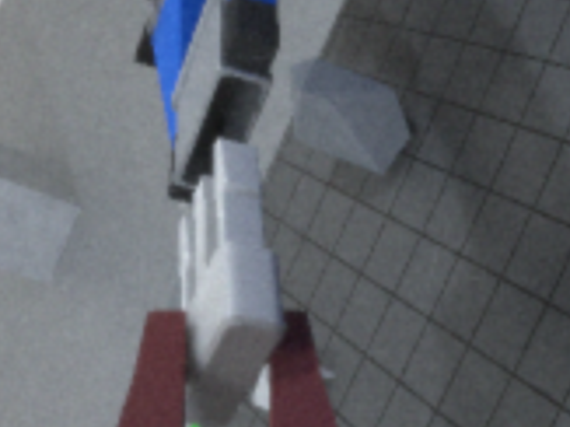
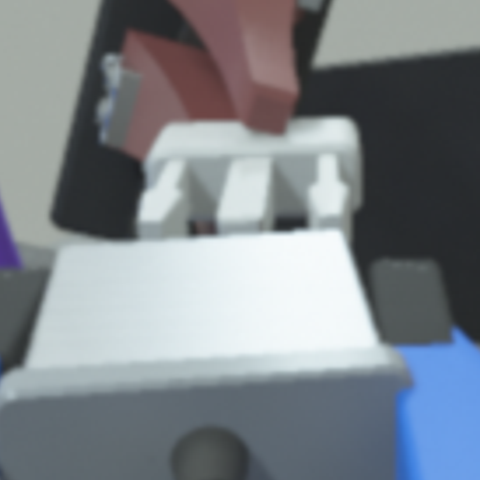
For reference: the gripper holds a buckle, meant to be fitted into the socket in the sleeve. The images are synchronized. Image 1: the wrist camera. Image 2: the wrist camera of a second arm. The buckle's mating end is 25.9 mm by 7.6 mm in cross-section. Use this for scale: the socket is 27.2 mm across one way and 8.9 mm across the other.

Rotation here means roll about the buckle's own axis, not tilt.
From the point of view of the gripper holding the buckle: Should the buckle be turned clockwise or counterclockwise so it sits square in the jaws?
counterclockwise

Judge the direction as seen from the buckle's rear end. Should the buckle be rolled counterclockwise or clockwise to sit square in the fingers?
counterclockwise

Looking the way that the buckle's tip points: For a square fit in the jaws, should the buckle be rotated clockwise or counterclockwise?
counterclockwise

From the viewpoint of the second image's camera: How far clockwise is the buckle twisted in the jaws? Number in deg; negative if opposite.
-19
